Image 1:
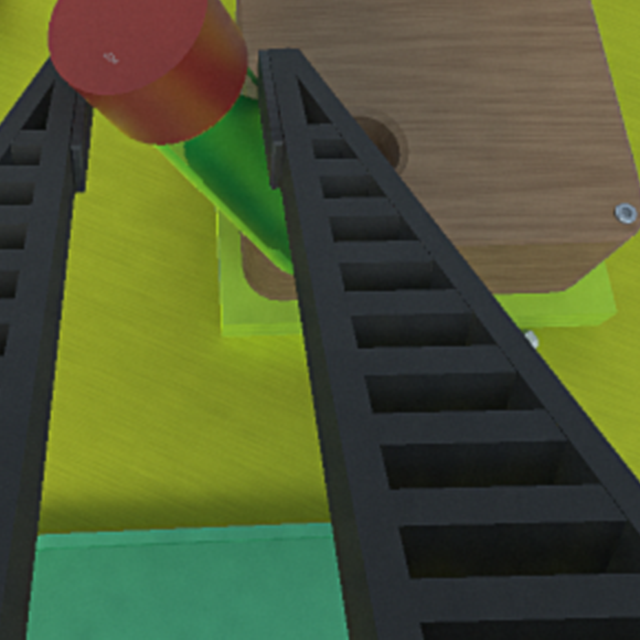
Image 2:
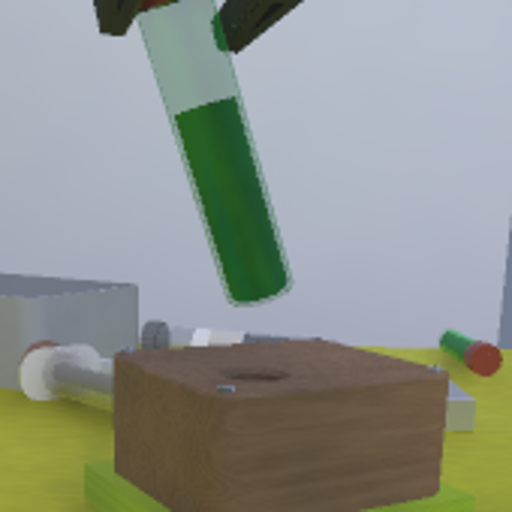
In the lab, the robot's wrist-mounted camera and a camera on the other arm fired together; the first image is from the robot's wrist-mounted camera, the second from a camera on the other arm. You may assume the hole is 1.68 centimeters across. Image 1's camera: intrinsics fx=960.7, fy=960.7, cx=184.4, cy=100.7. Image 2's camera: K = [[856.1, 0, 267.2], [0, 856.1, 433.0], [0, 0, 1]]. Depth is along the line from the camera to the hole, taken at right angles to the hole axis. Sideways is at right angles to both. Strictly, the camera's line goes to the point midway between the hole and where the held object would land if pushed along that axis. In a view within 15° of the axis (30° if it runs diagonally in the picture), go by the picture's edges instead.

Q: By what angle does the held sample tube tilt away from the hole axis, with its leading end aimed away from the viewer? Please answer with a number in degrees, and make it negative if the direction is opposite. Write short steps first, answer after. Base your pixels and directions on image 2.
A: If it were straight, the held sample tube would be seen about 84° from end-on
It's seen about 73° from end-on
Its top leans 84 - 73 = 11° toward the viewer, so its leading end points away from the viewer
So: +11
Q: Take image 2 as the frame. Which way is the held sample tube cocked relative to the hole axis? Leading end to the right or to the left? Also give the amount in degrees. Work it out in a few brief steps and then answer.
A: Leading end at (261, 294)
50 mm back along its center line: (194, 71)
If it were straight, that would be at (269, 63)
The difference has a component of 73.4 px to the left
At about 4.7 px/mm, that's 73.4 / 4.7 = 15.6 mm
Its top leans asin(15.6 / 50) = 18° that way, so its leading end points to the right
So: 18° right
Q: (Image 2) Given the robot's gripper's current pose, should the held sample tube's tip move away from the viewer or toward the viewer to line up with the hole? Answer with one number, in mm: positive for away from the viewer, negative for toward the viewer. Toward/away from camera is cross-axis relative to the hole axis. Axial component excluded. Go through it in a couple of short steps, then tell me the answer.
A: Image 2: leading end at (261, 294), hole at (254, 373)
Image 1: leading end at (309, 233), hole at (362, 147)
Let g be the gap along the axis, d the offset away from image 2's camera, and s the offset to the right in image 2
s ≈ 0.9 mm
In image 2 it looks 18.4 mm out along the axis: 0.98 g + 0.19 d = 18.4
In image 1 it looks -17.6 mm out along the axis: 0.45 g + 0.88 d - 0.11 s = -17.6
Solving: g = 25.1 mm, d = -32.7 mm
So: +32.7
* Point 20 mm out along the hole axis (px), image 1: (378, 103)
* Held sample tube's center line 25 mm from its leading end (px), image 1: (267, 183)
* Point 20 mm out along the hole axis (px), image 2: (257, 301)
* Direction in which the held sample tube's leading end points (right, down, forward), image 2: [0.28, 0.86, 0.43]
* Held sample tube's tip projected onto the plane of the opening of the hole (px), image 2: (257, 399)
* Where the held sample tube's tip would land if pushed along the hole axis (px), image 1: (295, 277)
